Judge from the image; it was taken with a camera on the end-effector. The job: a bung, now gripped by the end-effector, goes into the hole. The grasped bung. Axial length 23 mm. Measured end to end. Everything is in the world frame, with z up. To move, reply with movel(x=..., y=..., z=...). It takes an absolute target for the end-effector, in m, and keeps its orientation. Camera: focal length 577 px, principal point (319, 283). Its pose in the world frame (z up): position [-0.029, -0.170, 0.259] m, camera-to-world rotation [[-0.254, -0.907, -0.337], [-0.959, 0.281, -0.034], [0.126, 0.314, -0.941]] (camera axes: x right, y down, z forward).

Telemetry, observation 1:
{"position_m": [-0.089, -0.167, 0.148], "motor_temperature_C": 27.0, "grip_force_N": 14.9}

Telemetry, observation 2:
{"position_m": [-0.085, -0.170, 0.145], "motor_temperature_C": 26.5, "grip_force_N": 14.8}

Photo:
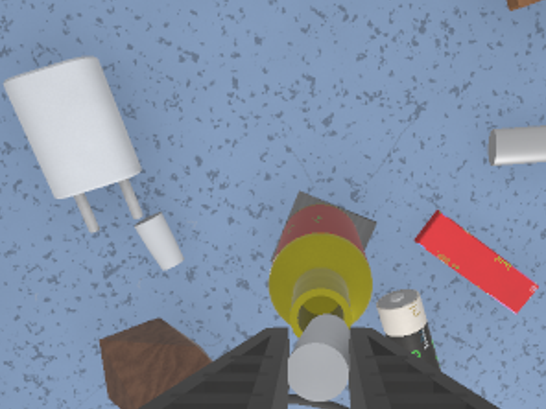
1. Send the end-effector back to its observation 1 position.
movel(x=-0.089, y=-0.167, z=0.148)
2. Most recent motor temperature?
26.5 C
